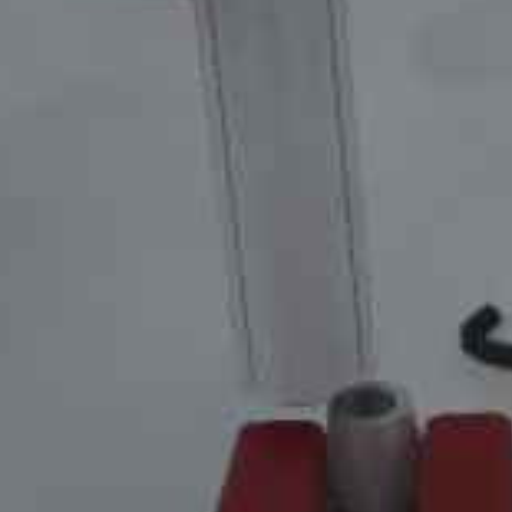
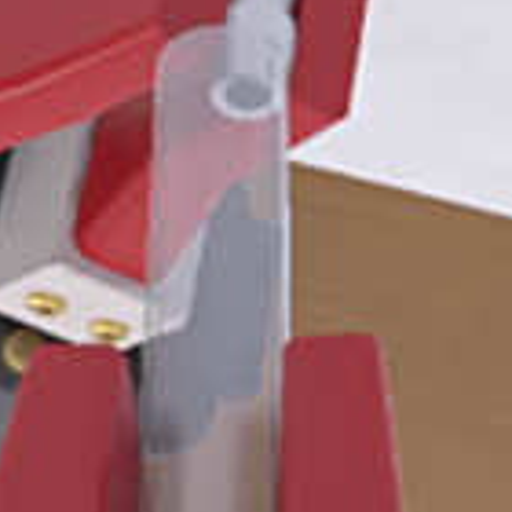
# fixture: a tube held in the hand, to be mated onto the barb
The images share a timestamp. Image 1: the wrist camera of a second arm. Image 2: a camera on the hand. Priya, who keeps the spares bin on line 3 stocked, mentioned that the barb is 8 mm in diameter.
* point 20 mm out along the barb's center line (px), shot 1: x=343, y=159
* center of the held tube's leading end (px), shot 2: x=221, y=66
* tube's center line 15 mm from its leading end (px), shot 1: x=289, y=191
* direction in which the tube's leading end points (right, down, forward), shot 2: [-0.01, -0.71, 0.70]
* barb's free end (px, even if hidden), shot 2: x=248, y=96
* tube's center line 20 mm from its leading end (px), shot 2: x=218, y=271
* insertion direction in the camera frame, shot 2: [0.02, -0.71, 0.70]
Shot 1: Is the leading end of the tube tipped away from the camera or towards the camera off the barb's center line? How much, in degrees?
0.9° towards
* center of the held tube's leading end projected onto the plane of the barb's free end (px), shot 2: x=222, y=55
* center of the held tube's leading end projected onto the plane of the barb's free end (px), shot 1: x=309, y=385
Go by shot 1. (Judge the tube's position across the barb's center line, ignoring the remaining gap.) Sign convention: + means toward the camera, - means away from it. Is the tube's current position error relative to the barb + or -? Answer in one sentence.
The error is -.
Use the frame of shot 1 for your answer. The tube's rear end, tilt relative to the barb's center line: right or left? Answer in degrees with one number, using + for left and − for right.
-1.0
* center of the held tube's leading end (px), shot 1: x=307, y=371
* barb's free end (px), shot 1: x=370, y=403
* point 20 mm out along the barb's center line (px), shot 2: x=240, y=299
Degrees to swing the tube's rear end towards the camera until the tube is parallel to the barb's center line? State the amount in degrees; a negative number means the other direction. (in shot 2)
-0.4
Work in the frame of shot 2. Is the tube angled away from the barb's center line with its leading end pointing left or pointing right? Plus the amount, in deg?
1.3° left
